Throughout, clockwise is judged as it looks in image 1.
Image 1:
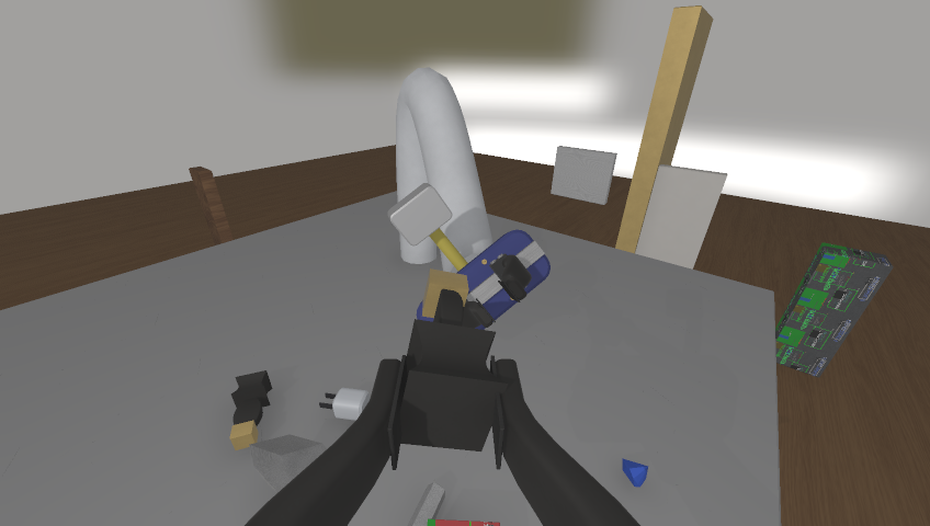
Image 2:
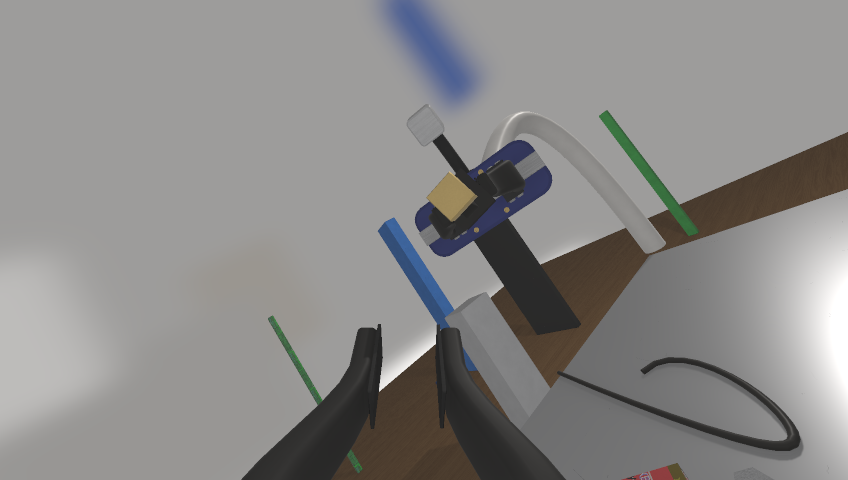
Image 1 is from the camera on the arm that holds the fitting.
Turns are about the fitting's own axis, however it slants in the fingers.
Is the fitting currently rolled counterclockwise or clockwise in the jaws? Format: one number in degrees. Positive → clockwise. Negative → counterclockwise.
13
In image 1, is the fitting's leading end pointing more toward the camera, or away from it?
Away
